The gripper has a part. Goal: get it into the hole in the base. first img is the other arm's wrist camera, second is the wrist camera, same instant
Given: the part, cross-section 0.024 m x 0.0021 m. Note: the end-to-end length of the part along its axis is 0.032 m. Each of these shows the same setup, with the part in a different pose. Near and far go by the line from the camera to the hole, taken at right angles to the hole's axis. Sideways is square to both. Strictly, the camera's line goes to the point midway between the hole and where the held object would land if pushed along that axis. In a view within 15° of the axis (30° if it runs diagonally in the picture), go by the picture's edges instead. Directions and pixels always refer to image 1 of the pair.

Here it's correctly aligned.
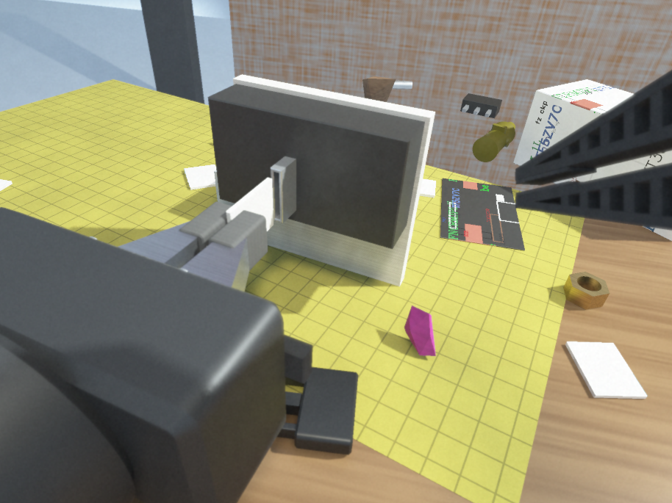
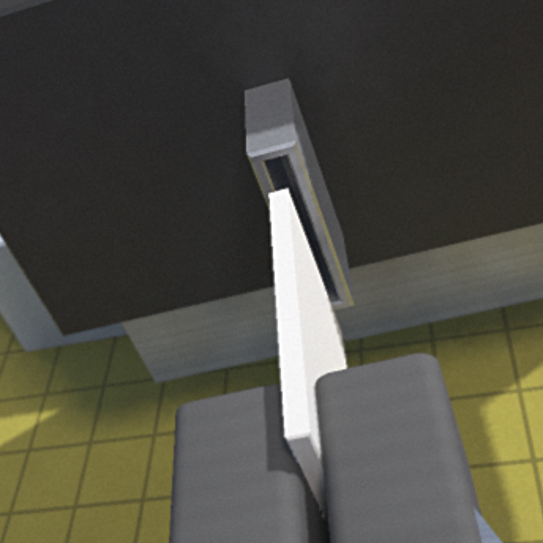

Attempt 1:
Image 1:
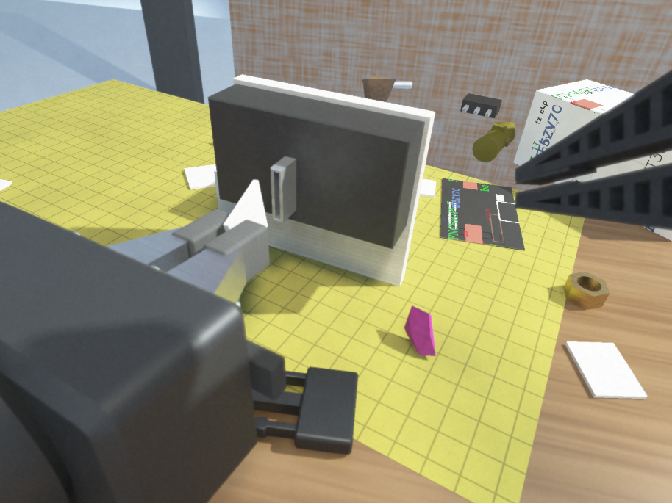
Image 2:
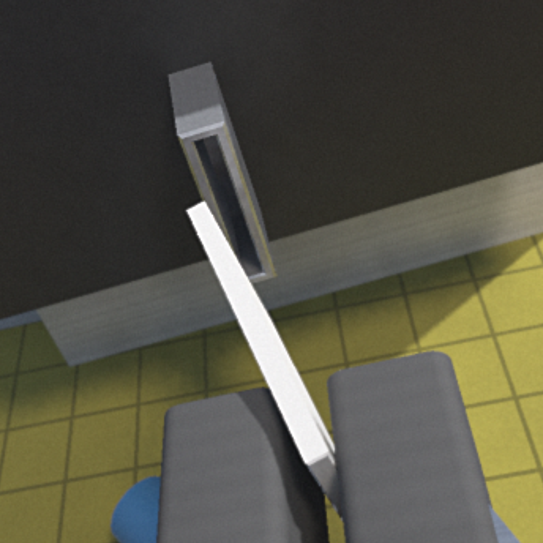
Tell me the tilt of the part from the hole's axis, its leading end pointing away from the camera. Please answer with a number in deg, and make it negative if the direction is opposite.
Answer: 4
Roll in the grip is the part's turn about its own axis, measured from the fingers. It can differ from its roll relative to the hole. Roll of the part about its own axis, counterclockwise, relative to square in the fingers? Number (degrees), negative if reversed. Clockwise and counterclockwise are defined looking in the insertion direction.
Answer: 1
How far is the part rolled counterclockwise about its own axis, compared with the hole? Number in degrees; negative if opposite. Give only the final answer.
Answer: 6
